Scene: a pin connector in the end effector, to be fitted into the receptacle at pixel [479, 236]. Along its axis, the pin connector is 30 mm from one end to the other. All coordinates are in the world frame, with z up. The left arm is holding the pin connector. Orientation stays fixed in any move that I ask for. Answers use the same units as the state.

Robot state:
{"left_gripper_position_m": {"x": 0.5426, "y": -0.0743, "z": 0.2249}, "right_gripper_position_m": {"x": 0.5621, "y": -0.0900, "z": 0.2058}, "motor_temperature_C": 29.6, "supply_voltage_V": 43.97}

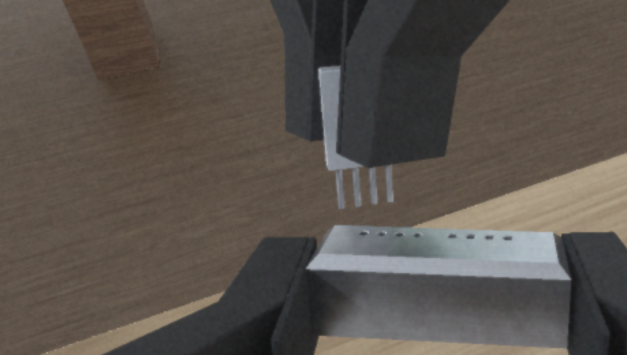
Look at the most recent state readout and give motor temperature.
29.6 C
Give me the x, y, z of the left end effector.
{"x": 0.5426, "y": -0.0743, "z": 0.2249}
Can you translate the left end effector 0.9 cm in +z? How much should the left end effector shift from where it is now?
{"x": 0.0000, "y": 0.0000, "z": 0.0090}
